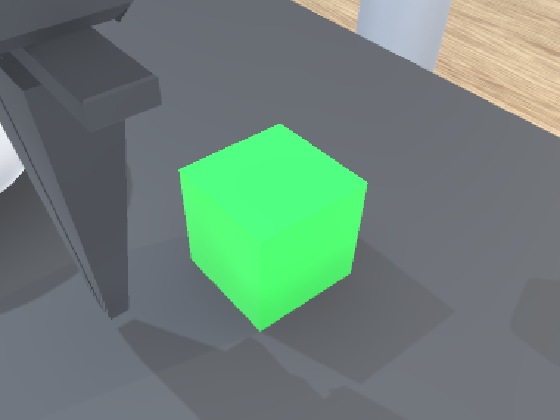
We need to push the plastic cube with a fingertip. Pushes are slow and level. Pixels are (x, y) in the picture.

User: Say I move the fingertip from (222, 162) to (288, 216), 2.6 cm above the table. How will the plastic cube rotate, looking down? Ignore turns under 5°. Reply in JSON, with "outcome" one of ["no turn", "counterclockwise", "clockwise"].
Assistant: {"outcome": "clockwise"}

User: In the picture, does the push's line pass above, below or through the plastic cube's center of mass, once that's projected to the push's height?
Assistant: Above it

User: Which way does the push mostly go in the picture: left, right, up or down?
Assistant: right
